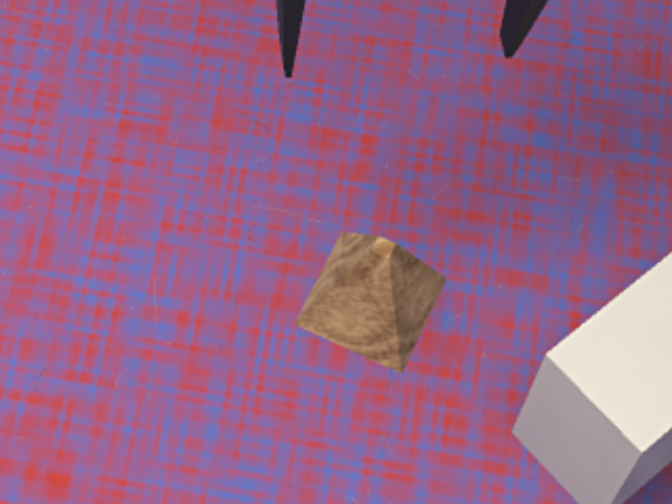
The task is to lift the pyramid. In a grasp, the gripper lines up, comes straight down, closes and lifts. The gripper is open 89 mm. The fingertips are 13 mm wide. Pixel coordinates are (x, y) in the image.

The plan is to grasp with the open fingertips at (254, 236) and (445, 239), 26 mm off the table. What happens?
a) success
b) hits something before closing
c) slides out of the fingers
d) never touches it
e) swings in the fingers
c
